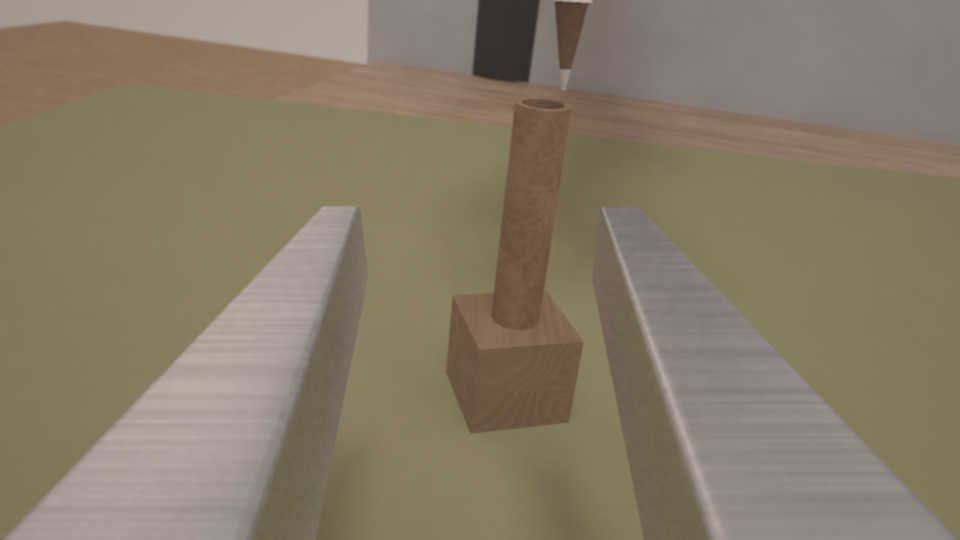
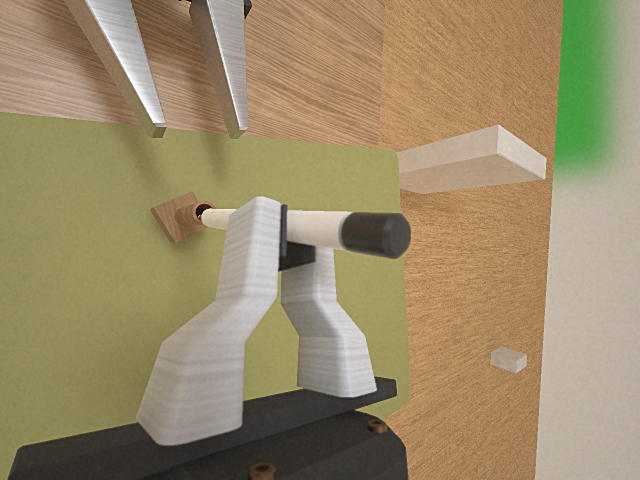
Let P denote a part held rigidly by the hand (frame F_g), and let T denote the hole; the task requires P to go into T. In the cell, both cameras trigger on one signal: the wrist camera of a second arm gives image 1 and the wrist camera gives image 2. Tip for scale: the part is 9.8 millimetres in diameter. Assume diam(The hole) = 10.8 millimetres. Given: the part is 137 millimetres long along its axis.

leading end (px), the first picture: [563, 90]
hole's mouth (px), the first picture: [543, 104]
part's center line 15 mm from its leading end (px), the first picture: [569, 27]
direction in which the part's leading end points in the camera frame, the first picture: [-0.05, 0.93, 0.37]
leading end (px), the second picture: [198, 216]
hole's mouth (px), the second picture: [205, 212]
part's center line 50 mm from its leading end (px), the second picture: [232, 220]
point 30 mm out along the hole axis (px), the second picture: [220, 209]
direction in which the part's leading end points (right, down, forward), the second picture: [-0.65, -0.11, 0.76]
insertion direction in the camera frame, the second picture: [-0.60, -0.04, 0.80]
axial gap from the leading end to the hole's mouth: 3 mm
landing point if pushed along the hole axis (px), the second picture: [197, 217]
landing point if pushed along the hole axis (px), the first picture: [561, 104]

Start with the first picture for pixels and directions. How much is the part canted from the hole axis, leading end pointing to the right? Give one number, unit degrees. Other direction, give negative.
3

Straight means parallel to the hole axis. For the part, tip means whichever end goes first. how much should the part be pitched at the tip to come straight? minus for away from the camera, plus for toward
-4°

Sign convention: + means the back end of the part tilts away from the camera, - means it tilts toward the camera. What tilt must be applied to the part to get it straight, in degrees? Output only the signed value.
-4

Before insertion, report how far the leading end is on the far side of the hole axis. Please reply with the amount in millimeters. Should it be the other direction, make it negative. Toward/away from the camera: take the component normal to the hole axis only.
2

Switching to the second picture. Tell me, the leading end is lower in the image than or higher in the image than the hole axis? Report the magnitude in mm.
lower, 3 mm
